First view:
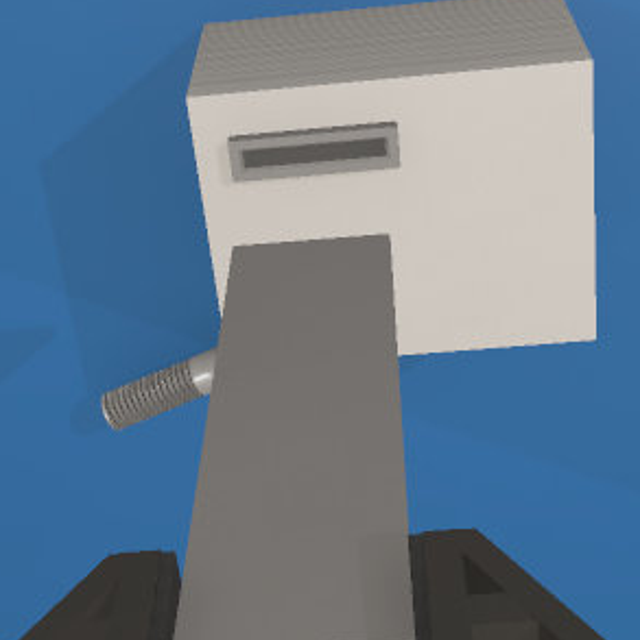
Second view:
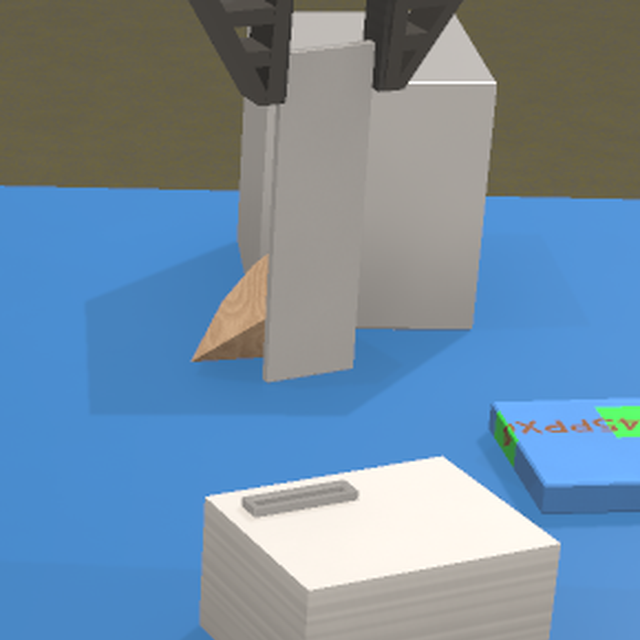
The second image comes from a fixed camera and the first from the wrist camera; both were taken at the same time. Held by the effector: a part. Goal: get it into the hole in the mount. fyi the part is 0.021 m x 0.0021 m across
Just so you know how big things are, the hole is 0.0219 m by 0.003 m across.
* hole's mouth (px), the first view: [314, 154]
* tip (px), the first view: [311, 245]
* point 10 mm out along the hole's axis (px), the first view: [313, 184]
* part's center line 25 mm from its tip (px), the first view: [307, 351]
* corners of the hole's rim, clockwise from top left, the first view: [241, 152], [385, 139], [386, 157], [244, 169]
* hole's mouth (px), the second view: [300, 494]
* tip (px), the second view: [307, 374]
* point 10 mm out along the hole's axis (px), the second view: [303, 453]
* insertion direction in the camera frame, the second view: [0.01, 0.88, 0.48]
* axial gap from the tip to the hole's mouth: 28.7 mm
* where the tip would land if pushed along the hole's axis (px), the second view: [299, 494]
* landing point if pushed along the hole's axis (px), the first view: [313, 153]
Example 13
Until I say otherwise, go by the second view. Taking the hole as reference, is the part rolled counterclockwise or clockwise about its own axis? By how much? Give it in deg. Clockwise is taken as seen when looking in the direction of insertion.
0 degrees
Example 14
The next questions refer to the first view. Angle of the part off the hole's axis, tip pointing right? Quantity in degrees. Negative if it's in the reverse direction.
1
